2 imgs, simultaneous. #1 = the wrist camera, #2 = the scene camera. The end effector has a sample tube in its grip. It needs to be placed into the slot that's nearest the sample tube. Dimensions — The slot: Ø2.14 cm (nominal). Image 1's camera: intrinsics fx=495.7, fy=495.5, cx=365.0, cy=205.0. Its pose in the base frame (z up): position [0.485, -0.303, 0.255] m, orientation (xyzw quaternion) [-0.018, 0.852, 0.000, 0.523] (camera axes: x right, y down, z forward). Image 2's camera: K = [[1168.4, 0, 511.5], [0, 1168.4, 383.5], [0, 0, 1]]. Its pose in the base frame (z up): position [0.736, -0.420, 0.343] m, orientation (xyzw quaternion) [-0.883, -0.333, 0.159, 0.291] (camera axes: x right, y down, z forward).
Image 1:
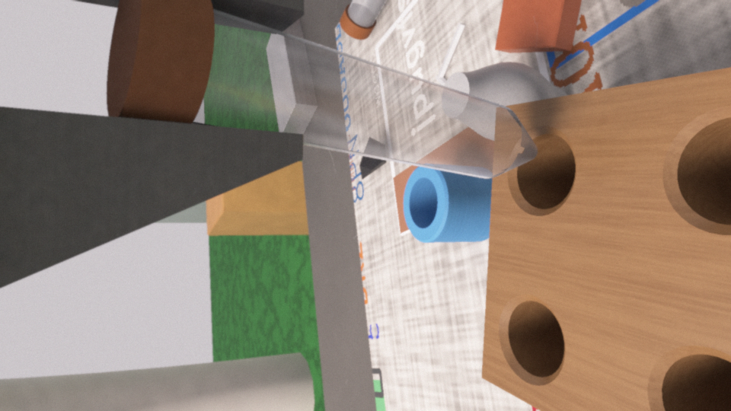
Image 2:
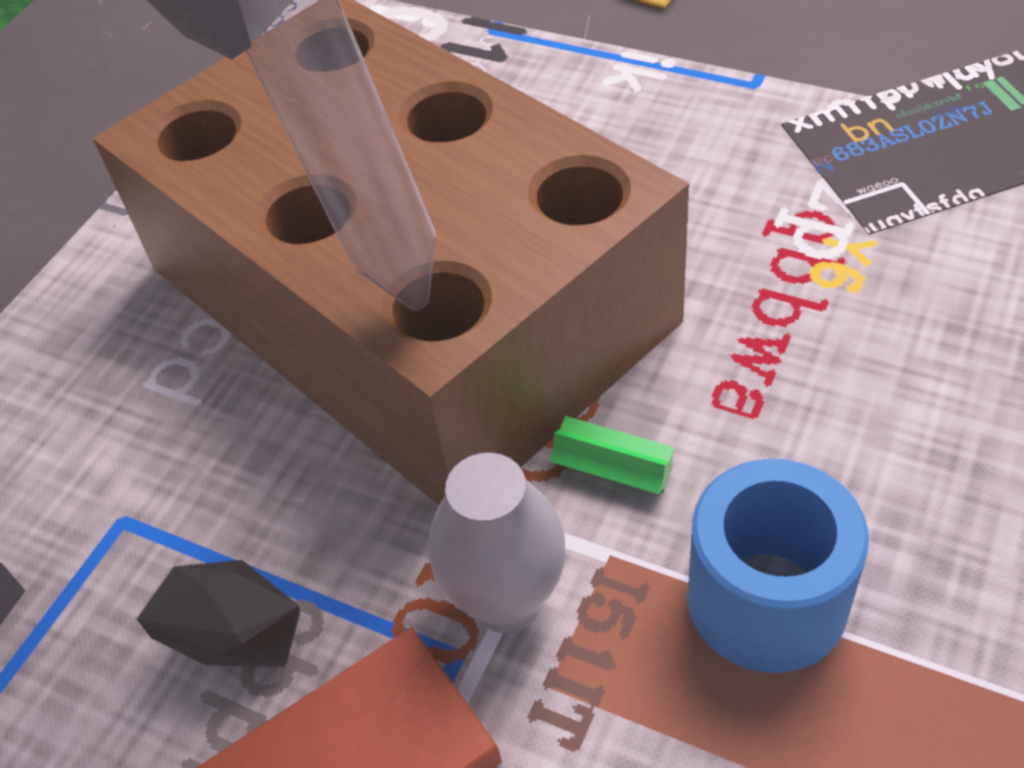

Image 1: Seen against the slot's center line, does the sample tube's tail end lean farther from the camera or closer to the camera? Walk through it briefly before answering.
If it were straight, the sample tube would be seen about 45° from end-on
It's seen about 36° from end-on
Its tail end leans 45 - 36 = 9° closer to the camera, so its tip points farther from the camera
Final answer: Closer

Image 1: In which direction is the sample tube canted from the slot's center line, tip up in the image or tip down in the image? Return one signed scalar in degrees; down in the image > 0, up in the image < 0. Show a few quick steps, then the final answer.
Tip at (530, 151)
50 mm back along its center line: (392, 116)
If it were straight, that would be at (370, 137)
The difference has a component of 21.1 px up in the image
At about 4.5 px/mm, that's 21.1 / 4.5 = 4.7 mm
Its tail end leans asin(4.7 / 50) = 5° that way, so its tip points down in the image
Final answer: 5
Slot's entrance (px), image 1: (539, 171)
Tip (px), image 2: (418, 302)
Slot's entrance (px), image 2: (437, 300)
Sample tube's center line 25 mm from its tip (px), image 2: (380, 219)
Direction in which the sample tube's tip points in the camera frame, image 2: [0.26, 0.65, 0.72]
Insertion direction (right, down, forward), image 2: [0.09, 0.62, 0.78]
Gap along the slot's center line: 3.7 mm
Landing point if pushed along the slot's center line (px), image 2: (421, 313)
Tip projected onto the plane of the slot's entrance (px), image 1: (539, 152)

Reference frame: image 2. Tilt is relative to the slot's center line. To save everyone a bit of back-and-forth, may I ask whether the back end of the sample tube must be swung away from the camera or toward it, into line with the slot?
Toward

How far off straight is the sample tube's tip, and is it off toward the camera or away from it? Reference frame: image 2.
6°, toward the camera

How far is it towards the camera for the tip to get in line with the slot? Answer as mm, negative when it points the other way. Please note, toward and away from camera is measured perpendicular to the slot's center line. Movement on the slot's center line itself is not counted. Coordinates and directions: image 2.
-3.1
